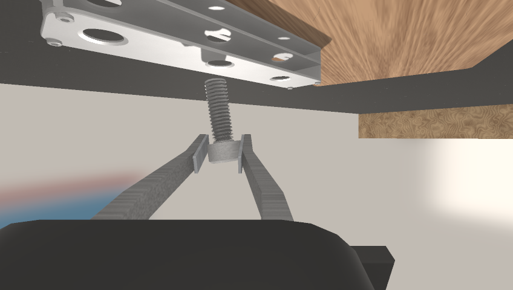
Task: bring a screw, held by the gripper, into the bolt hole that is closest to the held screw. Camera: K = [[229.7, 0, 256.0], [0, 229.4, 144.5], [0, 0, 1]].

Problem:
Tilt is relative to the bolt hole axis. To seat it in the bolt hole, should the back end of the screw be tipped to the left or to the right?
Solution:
left
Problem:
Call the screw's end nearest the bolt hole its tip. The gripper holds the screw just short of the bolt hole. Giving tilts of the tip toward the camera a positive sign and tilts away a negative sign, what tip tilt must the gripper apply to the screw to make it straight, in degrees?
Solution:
+4°
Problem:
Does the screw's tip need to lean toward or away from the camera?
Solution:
It needs to lean toward the camera.
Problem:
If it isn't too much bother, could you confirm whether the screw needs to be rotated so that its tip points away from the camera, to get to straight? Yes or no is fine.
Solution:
No
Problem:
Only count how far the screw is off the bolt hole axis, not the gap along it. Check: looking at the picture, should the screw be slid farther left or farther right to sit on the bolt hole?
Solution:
Farther right
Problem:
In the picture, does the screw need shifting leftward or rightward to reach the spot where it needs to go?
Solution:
It needs shifting rightward.
